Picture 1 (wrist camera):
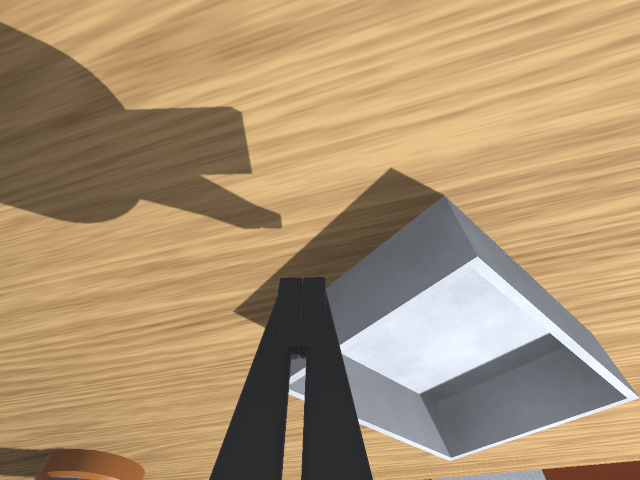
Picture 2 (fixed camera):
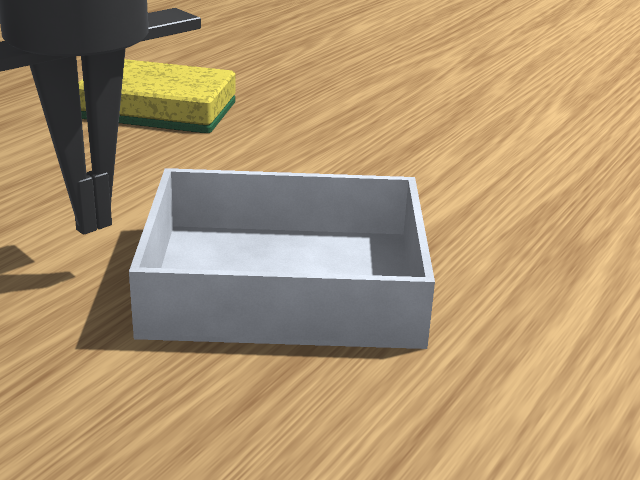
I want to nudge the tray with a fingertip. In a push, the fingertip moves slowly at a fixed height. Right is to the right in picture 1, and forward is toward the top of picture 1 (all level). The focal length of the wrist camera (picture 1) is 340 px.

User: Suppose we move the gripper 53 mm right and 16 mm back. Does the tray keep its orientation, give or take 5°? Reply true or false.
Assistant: false

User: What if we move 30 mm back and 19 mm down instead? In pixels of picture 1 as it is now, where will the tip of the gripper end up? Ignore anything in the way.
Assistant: (306, 297)

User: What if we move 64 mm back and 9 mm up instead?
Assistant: (306, 390)

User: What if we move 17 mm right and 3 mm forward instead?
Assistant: (348, 277)
